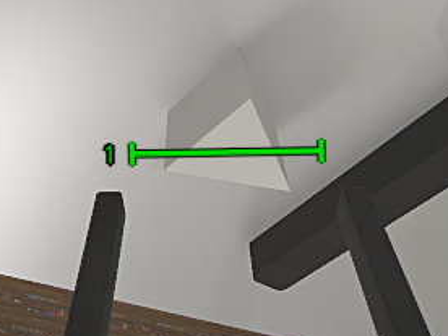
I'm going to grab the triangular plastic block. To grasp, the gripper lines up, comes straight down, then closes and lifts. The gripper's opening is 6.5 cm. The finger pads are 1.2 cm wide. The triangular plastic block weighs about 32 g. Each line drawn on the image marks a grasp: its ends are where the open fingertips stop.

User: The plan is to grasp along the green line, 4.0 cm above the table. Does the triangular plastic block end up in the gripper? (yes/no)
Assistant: no
